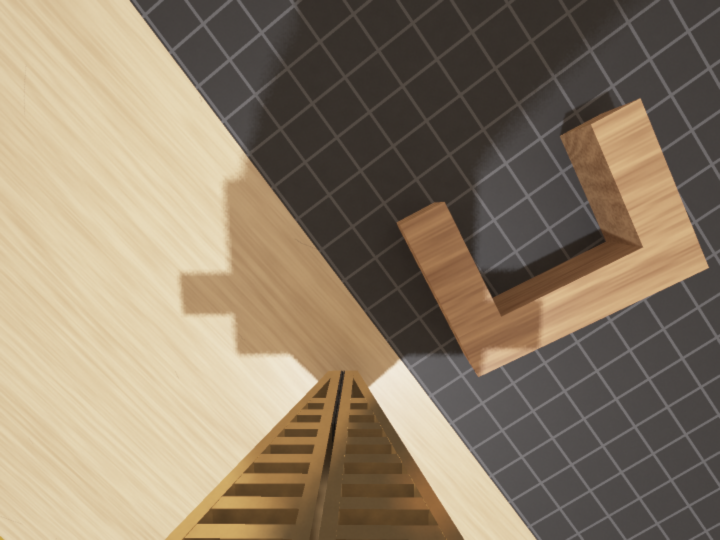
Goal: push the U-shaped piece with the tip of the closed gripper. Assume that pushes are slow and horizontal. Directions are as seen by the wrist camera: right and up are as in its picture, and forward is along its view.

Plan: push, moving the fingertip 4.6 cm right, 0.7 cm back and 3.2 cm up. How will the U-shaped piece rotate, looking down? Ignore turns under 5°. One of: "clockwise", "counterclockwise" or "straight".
straight
